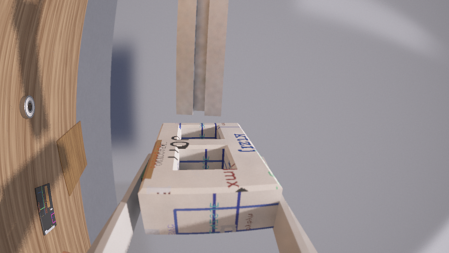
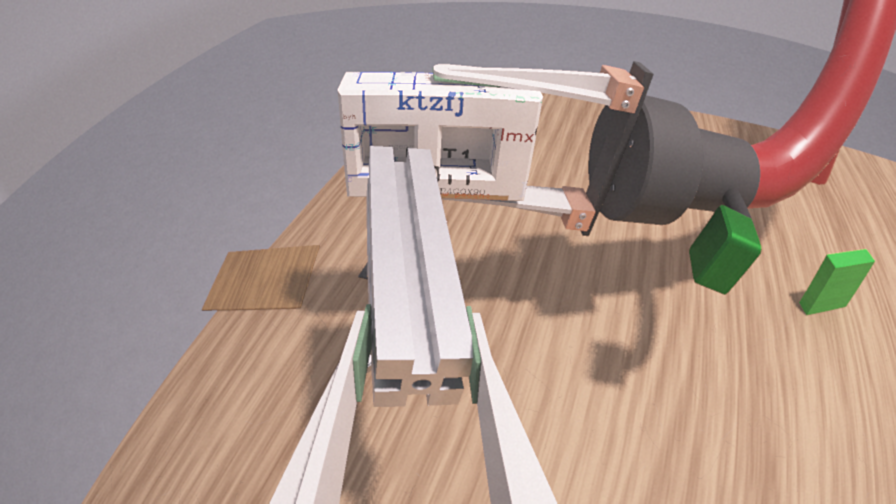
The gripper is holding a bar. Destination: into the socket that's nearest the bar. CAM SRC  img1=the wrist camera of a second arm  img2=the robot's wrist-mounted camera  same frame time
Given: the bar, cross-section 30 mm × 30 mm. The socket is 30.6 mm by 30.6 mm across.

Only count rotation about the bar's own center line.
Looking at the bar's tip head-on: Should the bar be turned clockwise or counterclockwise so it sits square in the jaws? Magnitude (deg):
Clockwise, 7°
